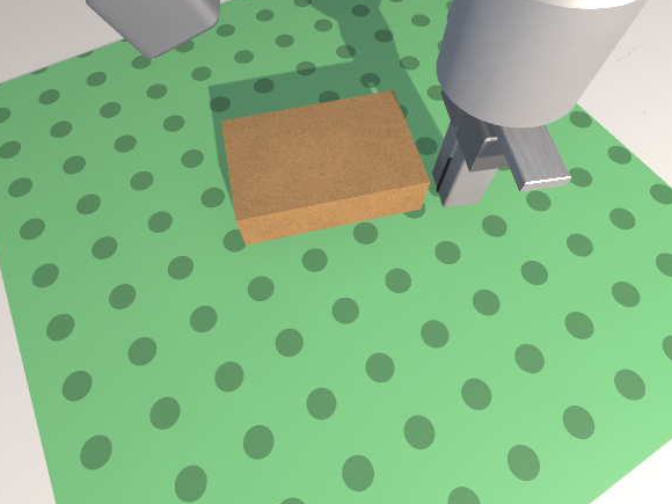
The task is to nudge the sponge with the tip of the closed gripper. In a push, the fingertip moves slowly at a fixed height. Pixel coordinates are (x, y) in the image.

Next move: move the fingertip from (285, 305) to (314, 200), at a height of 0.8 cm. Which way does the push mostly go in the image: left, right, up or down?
up

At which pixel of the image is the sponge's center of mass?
(321, 165)

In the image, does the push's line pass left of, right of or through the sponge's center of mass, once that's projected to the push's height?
Through it

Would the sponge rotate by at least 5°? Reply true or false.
false
